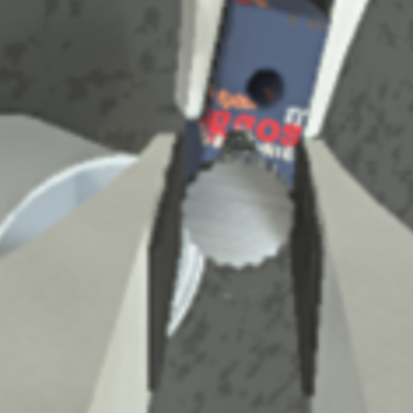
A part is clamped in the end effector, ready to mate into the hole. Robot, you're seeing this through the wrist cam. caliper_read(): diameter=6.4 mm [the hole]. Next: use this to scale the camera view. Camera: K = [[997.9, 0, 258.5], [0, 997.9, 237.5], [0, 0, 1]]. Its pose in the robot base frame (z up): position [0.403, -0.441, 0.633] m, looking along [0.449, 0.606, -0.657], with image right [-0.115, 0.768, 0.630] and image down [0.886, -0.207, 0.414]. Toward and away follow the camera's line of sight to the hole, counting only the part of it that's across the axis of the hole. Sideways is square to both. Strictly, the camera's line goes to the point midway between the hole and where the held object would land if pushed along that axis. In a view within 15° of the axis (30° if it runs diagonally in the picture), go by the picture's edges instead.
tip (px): (240, 145)

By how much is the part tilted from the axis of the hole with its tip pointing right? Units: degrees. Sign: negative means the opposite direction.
7

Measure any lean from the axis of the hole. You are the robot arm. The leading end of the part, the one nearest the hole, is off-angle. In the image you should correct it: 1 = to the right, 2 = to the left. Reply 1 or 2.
2

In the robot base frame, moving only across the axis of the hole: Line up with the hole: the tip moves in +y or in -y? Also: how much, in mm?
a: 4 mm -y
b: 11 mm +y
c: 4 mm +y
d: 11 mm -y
c

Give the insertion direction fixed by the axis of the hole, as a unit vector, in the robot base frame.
[0.07, 0.49, -0.87]

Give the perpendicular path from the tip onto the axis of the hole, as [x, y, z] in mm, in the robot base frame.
[-6.8, 4.5, 2.1]
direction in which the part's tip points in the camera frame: [-0.01, -0.37, 0.93]
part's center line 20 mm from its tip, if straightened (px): (263, 191)
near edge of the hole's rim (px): (256, 71)
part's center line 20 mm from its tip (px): (238, 186)

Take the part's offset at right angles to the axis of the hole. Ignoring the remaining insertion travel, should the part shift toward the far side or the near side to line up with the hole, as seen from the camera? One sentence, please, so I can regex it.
It should shift toward the near side.

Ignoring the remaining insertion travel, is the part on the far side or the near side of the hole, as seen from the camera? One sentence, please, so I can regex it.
It is on the far side.

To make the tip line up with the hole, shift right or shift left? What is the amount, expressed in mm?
8 mm right
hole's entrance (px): (265, 88)
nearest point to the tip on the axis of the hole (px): (276, 104)
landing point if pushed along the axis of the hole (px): (231, 127)

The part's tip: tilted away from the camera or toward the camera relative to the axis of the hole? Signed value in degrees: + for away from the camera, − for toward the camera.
7
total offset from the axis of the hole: 8 mm
